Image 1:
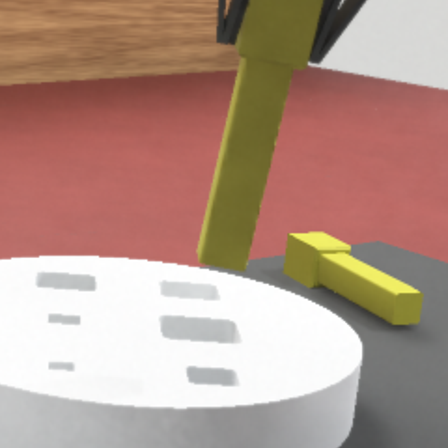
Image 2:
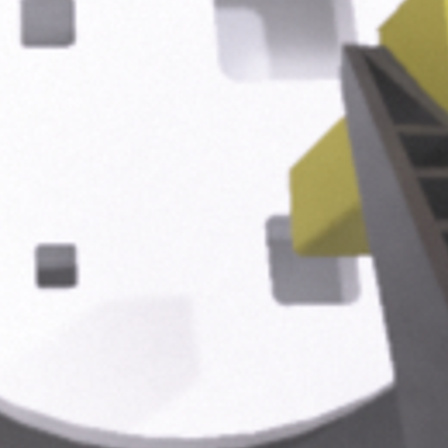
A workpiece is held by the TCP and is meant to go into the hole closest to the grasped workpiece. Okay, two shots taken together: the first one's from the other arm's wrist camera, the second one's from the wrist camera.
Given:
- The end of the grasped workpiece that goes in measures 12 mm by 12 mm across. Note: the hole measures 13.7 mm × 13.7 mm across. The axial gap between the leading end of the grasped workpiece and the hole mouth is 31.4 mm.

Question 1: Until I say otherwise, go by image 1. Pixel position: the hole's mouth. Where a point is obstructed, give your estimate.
(212, 376)
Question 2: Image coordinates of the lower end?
(220, 260)
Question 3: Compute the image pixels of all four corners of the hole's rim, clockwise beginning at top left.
(184, 365), (235, 368), (241, 387), (188, 383)
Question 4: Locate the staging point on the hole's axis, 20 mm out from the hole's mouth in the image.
(220, 303)
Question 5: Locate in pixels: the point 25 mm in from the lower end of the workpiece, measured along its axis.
(242, 167)
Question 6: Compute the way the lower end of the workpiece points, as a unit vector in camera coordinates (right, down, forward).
[-0.22, 0.93, 0.28]
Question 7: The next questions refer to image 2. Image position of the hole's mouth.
(312, 258)
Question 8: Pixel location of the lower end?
(333, 210)
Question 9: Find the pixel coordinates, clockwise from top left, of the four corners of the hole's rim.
(262, 213), (351, 211), (363, 304), (272, 307)
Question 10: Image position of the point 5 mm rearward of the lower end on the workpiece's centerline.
(343, 203)
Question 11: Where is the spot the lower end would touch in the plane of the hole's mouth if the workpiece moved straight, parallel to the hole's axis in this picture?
(304, 261)
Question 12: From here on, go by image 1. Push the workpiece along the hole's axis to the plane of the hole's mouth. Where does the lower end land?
(207, 376)
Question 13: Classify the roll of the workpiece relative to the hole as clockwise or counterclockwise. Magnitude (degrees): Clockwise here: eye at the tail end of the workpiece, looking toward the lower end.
1° clockwise
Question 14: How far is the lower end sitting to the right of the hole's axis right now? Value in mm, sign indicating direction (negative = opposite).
-1.2
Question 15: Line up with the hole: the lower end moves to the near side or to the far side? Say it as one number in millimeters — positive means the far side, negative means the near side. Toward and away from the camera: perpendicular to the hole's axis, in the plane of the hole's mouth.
0.5
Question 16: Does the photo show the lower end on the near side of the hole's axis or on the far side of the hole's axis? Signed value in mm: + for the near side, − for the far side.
0.5
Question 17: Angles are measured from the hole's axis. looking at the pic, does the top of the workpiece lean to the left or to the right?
right
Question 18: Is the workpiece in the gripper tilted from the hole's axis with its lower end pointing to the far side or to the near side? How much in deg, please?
2° to the far side
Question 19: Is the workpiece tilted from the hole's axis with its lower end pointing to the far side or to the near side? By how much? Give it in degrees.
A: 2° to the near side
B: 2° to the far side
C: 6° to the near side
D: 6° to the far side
B
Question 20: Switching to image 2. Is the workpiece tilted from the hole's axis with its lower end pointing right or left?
left
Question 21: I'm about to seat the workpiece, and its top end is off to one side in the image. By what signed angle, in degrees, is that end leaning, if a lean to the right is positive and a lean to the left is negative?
6°
